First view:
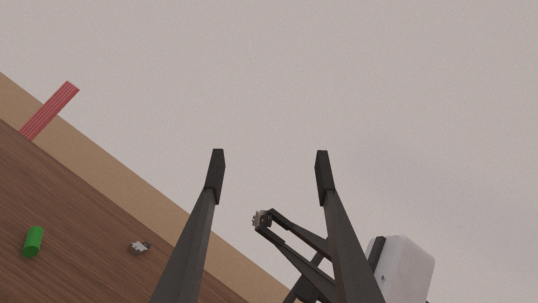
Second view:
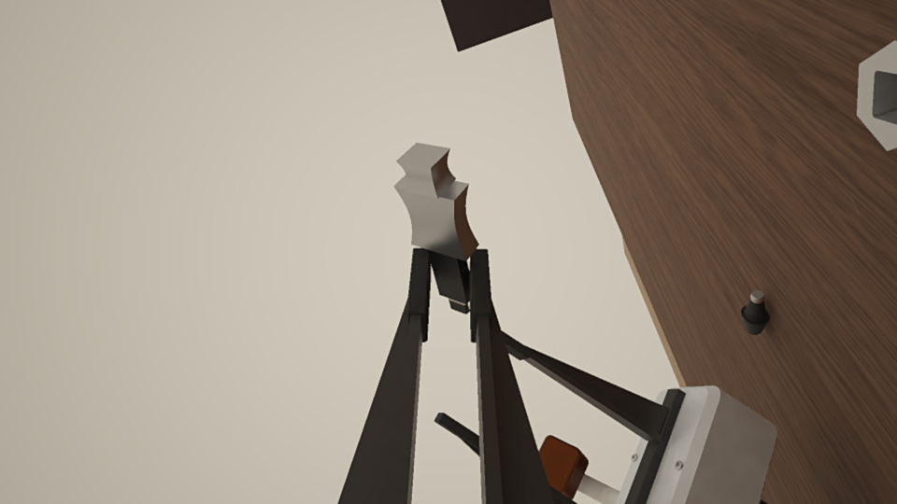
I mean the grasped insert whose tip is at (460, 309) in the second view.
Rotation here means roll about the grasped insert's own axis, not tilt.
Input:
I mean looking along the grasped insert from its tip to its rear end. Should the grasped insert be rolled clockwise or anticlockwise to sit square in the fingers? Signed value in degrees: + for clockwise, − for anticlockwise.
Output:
31
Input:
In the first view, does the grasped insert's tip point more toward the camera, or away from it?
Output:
Toward
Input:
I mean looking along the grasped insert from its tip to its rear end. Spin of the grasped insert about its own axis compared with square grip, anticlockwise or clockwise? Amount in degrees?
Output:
31 degrees anticlockwise
